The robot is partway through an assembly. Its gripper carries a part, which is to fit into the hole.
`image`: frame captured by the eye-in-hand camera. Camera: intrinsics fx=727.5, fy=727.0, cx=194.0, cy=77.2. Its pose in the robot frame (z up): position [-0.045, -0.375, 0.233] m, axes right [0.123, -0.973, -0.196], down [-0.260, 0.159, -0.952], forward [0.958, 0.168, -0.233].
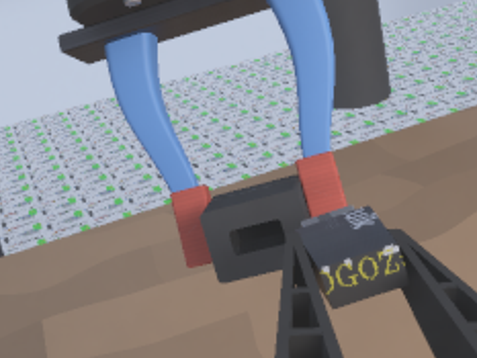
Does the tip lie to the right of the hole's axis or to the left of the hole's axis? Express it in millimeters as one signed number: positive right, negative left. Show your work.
Tip at (329, 224), hole at (257, 237)
Gap along the axis ≈ 9.5 mm
Pushed straight in, it lands at (329, 214)
Its miss has a component of 71.7 px right
Scale that way ≈ 3.81 px/mm
Offset = 71.7 / 3.81 = 18.8 mm
So: 18.8

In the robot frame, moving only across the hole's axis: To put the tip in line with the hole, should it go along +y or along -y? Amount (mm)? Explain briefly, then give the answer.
Move right ≈ -18.8 mm, along [-0.05, -0.99, -0.16]
Move toward the bottom of the picture ≈ 6.9 mm, along [-0.21, 0.17, -0.96]
y: -18.8 × -0.99 + 6.9 × 0.17 = 19.8 mm
So: 19.8 mm +y

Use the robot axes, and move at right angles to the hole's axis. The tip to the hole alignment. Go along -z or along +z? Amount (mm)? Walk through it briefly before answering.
Move right ≈ -18.8 mm, along [-0.05, -0.99, -0.16]
Move toward the bottom of the picture ≈ 6.9 mm, along [-0.21, 0.17, -0.96]
z: -18.8 × -0.16 + 6.9 × -0.96 = -3.6 mm
So: 3.6 mm -z

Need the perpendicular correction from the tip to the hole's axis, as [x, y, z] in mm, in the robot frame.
[-0.5, 19.7, -3.6]

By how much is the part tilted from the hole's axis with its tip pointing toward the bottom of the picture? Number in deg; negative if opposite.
1

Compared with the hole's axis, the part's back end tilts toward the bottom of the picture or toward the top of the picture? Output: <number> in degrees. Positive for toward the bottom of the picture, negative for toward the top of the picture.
-1

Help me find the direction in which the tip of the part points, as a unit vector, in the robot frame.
[0.97, 0.14, -0.21]

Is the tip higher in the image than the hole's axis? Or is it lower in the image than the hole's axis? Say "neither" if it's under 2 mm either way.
higher

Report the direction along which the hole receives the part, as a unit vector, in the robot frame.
[0.98, -0.01, -0.21]

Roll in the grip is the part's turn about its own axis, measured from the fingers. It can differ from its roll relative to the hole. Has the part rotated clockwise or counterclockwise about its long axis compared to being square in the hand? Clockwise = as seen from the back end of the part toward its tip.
counterclockwise
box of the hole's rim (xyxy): [228, 218, 287, 256]
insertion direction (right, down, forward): [0.18, -0.06, 0.98]
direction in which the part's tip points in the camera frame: [0.03, -0.03, 1.00]
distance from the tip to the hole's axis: 20.1 mm
